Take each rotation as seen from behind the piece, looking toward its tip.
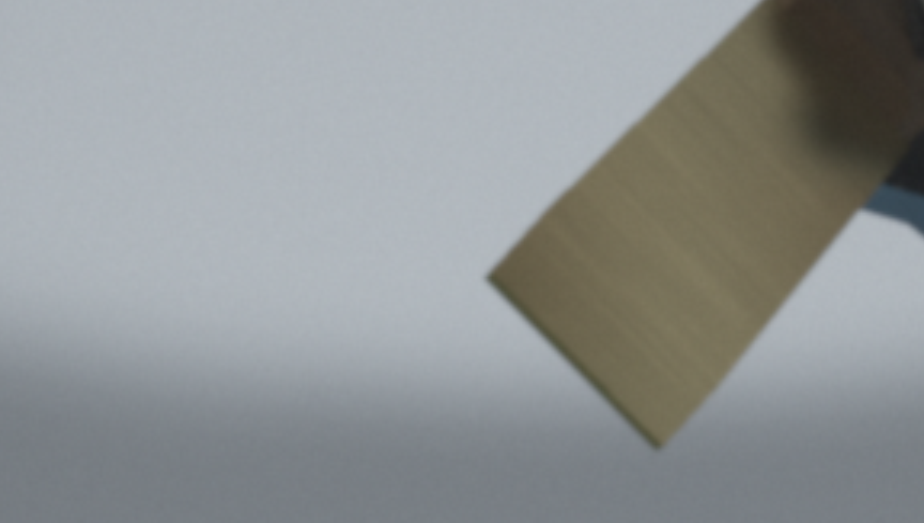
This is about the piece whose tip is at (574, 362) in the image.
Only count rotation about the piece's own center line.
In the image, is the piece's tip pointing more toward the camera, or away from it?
toward
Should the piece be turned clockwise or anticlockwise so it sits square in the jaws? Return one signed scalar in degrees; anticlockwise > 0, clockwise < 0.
0.0
